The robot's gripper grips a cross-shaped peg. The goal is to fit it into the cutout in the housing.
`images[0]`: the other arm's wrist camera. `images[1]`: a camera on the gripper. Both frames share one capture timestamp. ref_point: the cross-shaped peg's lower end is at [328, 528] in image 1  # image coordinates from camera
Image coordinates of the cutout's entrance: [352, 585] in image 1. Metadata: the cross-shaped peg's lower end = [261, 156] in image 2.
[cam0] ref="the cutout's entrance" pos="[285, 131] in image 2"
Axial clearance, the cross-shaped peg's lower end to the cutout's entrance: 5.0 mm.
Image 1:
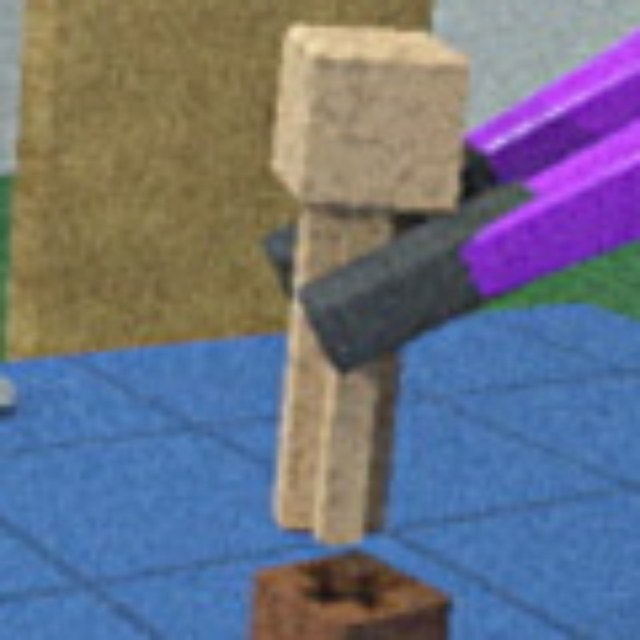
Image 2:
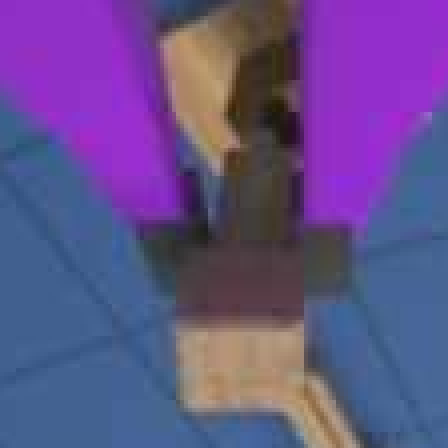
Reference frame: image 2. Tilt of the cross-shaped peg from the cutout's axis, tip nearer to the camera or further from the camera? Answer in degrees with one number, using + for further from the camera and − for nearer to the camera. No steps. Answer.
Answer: +1
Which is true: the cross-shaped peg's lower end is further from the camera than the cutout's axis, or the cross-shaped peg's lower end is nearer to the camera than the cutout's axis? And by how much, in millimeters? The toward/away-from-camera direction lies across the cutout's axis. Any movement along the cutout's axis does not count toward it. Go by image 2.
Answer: Further, 2.8 mm
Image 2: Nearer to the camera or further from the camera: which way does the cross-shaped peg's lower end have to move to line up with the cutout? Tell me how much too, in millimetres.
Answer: Nearer, 2.8 mm
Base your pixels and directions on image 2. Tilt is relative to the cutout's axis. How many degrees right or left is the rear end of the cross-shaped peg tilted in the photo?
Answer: 2° right.
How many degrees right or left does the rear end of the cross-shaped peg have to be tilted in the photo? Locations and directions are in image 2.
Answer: 2° left.
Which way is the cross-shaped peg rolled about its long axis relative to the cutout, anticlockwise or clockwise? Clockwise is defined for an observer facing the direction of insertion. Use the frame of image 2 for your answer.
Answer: Clockwise
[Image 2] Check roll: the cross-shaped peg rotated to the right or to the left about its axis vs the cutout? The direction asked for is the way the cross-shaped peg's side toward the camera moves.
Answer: Right
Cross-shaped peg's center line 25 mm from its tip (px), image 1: [349, 308]
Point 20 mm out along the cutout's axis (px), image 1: [367, 406]
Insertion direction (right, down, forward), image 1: [-0.07, 0.99, 0.12]
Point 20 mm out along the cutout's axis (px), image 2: [275, 193]
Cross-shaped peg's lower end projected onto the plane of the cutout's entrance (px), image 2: [264, 141]
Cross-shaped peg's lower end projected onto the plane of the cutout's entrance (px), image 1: [324, 572]
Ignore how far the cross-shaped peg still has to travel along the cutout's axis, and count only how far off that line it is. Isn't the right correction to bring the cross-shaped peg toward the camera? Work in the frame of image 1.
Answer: Yes
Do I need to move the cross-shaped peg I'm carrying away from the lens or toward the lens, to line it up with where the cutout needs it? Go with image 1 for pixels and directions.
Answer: I need to move it toward the lens.
